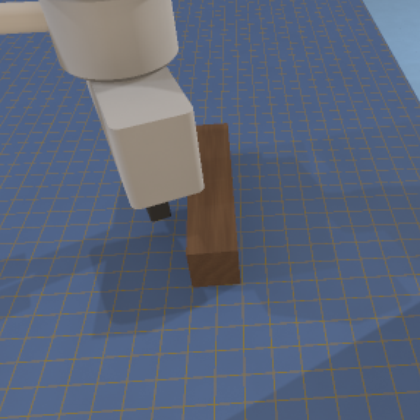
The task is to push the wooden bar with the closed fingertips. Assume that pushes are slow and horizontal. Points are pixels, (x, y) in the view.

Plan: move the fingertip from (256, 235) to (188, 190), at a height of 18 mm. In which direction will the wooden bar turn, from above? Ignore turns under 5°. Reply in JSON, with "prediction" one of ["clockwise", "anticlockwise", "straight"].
{"prediction": "clockwise"}
